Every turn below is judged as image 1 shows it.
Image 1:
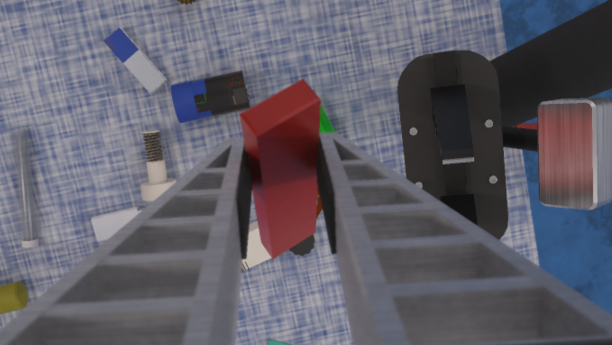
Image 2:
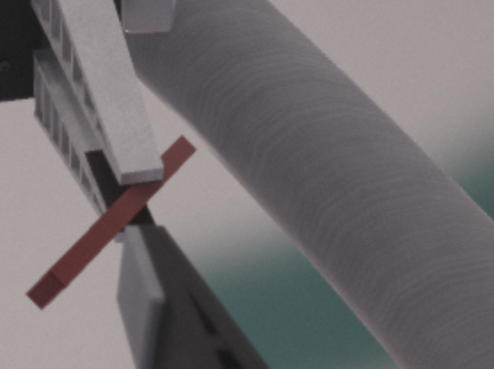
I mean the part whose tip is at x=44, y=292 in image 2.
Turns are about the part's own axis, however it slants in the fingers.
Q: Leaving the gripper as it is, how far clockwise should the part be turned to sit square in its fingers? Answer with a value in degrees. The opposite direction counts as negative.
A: 31
